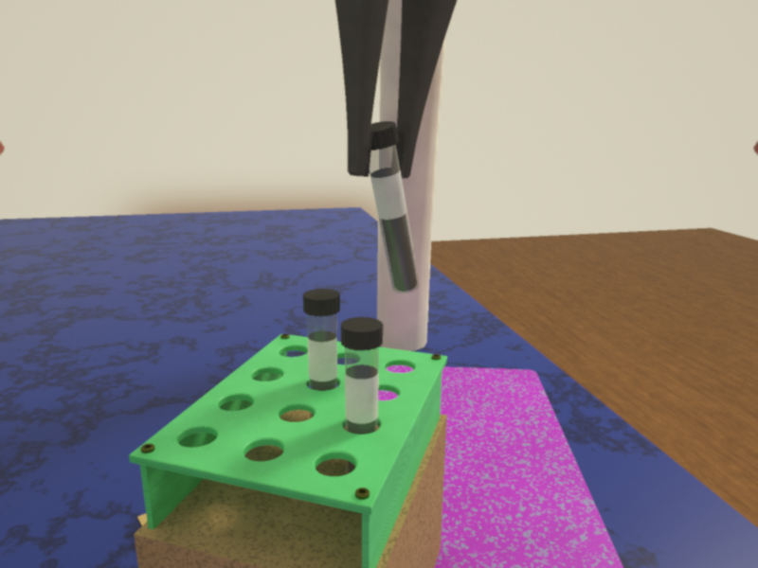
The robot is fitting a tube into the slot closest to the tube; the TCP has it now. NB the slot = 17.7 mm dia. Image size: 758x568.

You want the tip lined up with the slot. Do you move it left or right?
left

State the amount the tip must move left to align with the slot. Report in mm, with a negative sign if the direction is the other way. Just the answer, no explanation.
2.7

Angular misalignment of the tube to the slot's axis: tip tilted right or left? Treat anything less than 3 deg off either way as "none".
right

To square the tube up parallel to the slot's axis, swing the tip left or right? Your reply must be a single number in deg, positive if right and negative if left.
-11

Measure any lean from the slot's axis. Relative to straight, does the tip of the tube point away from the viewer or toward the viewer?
away

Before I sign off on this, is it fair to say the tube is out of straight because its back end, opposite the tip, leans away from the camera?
No
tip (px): (406, 287)
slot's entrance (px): (399, 365)
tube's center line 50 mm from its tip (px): (390, 203)
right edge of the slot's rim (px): (415, 366)
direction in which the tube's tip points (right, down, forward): [0.18, 0.87, 0.47]
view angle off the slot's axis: 65 deg
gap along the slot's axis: 46.2 mm
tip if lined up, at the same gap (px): (401, 289)
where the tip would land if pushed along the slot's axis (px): (404, 363)
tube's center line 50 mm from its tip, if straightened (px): (408, 197)
